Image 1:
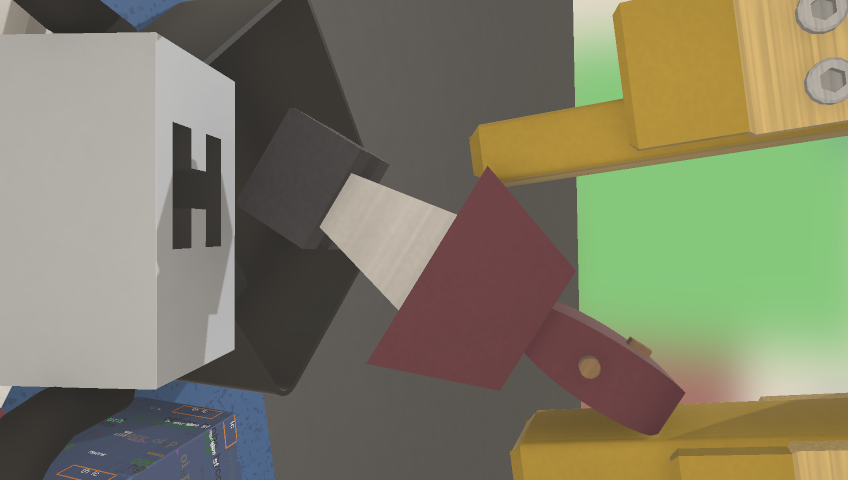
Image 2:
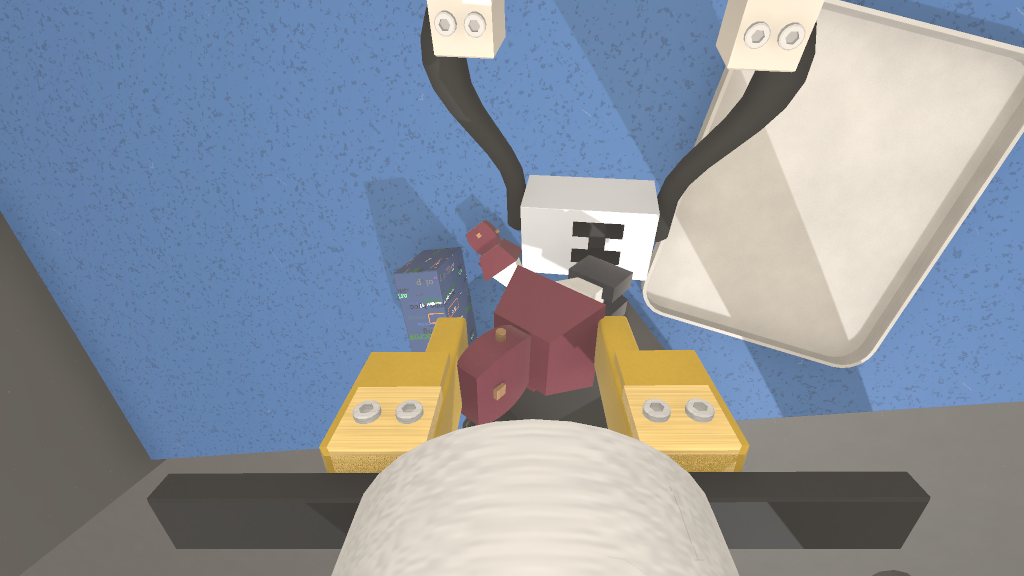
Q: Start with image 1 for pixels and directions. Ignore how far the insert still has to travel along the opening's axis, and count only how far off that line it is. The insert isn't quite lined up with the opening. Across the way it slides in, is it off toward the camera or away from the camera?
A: away
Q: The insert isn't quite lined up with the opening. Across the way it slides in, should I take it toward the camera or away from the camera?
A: toward
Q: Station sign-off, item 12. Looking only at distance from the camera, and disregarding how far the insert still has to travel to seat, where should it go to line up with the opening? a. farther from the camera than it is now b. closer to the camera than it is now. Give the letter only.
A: b
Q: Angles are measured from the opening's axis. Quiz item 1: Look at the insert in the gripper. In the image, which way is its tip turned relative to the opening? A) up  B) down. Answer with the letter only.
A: A
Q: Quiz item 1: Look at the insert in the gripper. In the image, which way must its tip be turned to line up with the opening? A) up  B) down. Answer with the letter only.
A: B
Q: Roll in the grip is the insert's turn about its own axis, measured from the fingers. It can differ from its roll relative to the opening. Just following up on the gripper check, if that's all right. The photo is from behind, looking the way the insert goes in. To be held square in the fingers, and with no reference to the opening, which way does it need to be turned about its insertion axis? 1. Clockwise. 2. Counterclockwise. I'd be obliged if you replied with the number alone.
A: 2
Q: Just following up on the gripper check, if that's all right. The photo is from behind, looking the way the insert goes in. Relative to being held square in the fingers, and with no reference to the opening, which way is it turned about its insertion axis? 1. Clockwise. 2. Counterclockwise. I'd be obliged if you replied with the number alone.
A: 1
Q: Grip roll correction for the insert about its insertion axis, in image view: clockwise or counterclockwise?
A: counterclockwise
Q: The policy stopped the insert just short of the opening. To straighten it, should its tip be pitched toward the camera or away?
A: Its tip should be pitched toward the camera.
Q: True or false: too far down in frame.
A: False
